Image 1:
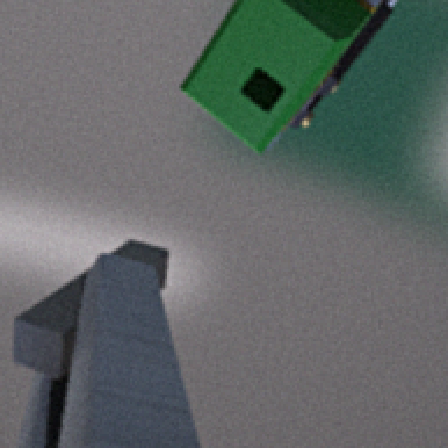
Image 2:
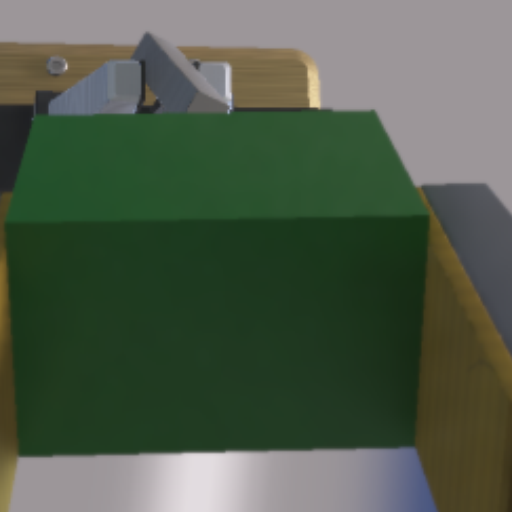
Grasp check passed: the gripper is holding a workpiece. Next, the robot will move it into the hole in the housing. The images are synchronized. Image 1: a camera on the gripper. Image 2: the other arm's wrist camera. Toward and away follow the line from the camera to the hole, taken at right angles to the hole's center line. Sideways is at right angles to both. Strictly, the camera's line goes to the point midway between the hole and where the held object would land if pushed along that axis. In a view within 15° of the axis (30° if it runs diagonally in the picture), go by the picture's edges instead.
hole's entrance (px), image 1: (262, 89)
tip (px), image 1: (147, 263)
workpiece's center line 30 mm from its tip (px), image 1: (43, 344)
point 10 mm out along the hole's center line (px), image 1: (242, 109)
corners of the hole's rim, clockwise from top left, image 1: (256, 65), (286, 88), (267, 113), (239, 90)
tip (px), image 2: (204, 116)
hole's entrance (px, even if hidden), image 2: (232, 235)
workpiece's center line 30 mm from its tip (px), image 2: (154, 56)
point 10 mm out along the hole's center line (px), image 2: (227, 198)
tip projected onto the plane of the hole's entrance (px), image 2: (225, 293)
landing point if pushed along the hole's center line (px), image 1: (291, 109)
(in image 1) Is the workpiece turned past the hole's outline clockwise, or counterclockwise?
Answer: counterclockwise
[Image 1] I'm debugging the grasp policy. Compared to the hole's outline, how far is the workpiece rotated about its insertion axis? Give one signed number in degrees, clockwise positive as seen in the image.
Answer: -31.2°
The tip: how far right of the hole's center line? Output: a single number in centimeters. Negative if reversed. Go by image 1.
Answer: 0.7
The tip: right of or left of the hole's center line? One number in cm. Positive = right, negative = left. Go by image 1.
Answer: 0.7
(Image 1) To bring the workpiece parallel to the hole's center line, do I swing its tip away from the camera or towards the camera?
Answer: towards
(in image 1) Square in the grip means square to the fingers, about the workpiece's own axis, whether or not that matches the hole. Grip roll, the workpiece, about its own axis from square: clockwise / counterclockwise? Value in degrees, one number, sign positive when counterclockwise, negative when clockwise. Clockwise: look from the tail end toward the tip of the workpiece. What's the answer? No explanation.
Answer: 27.0
